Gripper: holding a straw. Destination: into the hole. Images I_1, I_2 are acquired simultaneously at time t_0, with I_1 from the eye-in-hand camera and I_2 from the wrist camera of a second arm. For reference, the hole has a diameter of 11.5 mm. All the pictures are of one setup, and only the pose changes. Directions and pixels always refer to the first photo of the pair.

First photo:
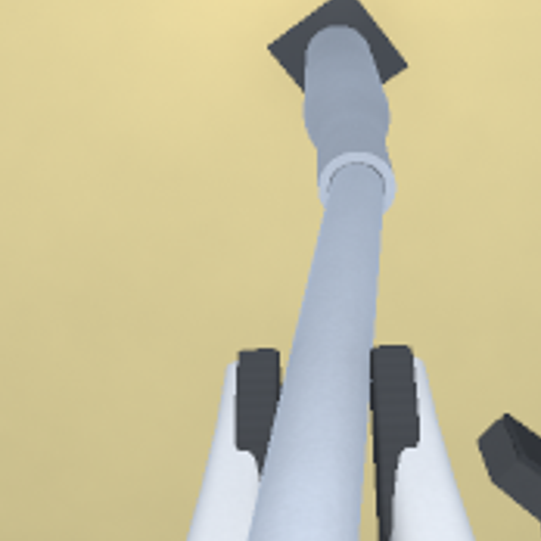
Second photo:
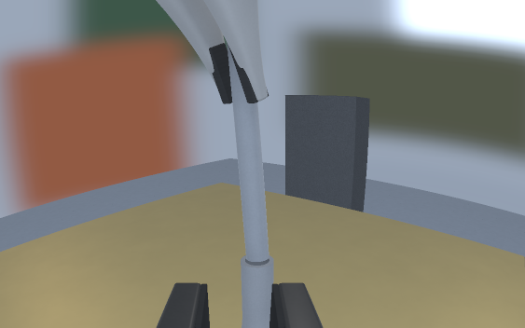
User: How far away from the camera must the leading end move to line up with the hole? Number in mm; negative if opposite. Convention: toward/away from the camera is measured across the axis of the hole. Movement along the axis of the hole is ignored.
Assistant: 0.3
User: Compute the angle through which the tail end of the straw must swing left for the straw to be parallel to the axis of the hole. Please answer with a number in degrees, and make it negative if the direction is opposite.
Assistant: -5

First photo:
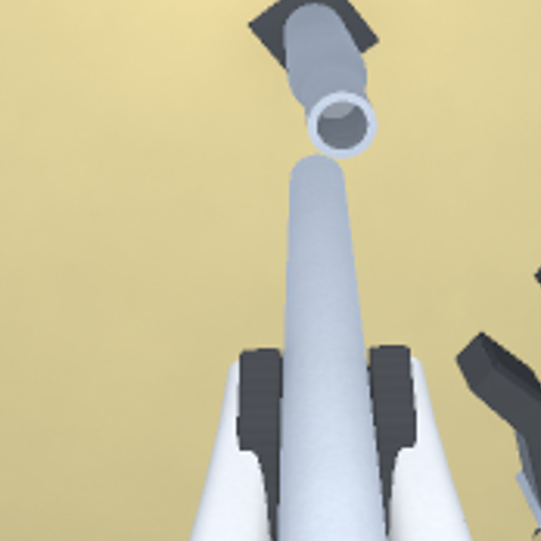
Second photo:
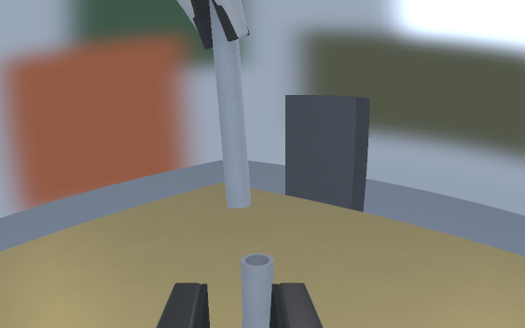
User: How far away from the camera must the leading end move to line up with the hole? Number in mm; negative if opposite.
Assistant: -2.9
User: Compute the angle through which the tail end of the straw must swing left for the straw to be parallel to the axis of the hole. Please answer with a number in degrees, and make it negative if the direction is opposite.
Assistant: -2

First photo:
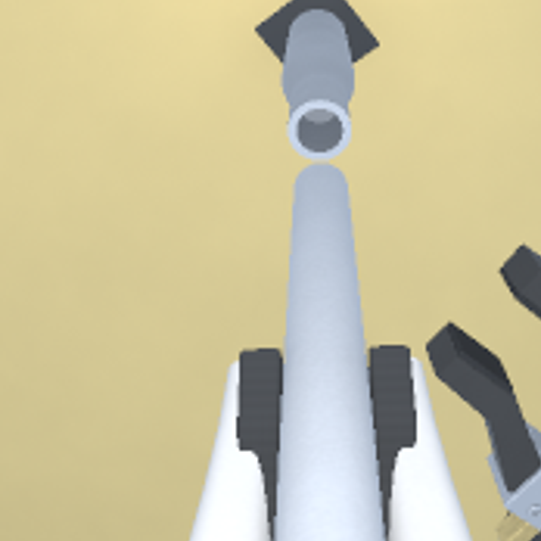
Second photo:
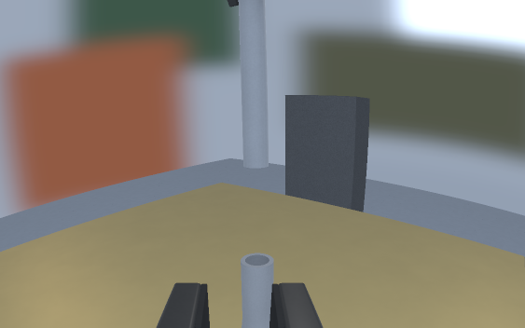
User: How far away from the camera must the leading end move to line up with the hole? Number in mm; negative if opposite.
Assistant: 0.0
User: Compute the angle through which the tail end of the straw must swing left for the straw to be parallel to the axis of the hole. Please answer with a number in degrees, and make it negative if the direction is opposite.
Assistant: 0
